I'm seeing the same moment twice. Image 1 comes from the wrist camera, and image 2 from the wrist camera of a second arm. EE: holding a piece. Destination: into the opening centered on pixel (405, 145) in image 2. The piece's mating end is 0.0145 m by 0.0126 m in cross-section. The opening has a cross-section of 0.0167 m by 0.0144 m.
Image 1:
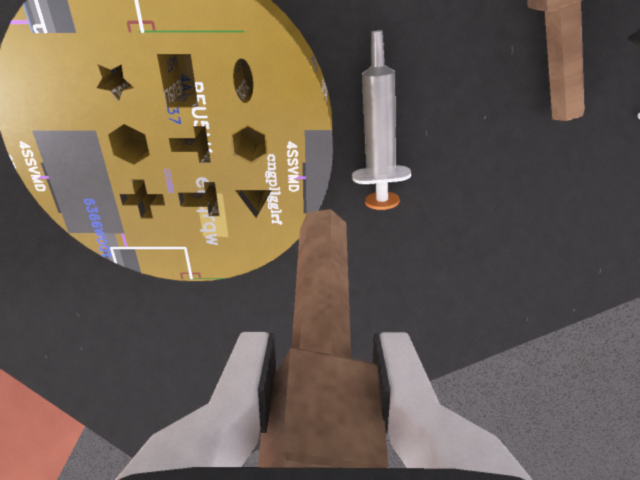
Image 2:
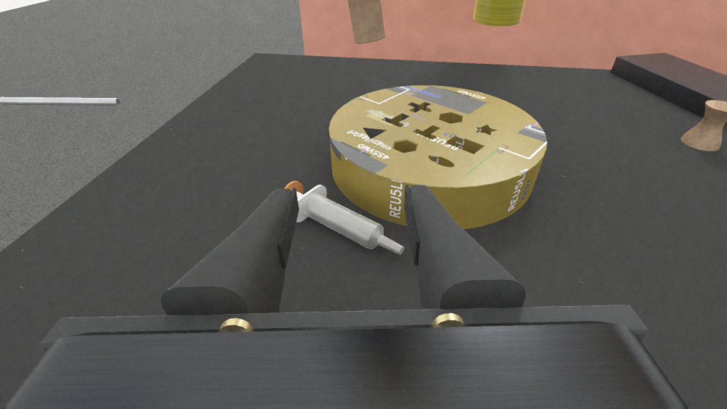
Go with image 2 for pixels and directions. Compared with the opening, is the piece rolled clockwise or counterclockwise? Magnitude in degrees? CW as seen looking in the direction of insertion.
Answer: 20° clockwise
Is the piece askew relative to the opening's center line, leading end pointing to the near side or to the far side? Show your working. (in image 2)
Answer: If it were straight, the piece would be seen about 75° from end-on
It's seen about 84° from end-on
Its tail end leans 84 - 75 = 9° to the far side, so its leading end points to the near side
Answer: near side
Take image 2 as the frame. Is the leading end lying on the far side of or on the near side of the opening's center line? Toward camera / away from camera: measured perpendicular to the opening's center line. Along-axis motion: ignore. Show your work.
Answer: Image 2: leading end at x=370, y=40, opening at x=405, y=145
Image 1: leading end at x=322, y=225, opening at x=249, y=144
Let g be the gap along the axis, d the offset away from image 2's camera, and s the offset to the right in image 2
s ≈ -21.3 mm
In image 2 it looks 48.0 mm out along the axis: 0.87 g + 0.5 d + 0.03 s = 48.0
In image 1 it looks 12.7 mm out along the axis: 0.37 g + 0.85 d - 0.38 s = 12.7
Solving: g = 70.4 mm, d = -25.2 mm
Answer: near side
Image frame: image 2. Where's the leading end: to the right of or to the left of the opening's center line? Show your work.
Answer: Leading end at x=370, y=40, opening at x=405, y=145
Gap along the axis ≈ 70.8 mm
Pushed straight in, it lands at x=369, y=166
Its miss has a component of 34.5 px left
Scale that way ≈ 1.62 px/mm
Offset = 34.5 / 1.62 = 21.3 mm
Answer: left
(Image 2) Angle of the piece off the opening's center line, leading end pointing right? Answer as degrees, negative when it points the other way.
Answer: 10
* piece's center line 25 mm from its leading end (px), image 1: x=321, y=288
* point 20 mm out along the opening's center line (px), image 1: x=241, y=161
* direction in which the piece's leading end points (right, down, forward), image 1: [0.02, -0.71, 0.70]
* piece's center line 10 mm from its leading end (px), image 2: x=366, y=17
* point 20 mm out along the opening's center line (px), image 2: x=407, y=117
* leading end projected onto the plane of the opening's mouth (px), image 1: x=324, y=146
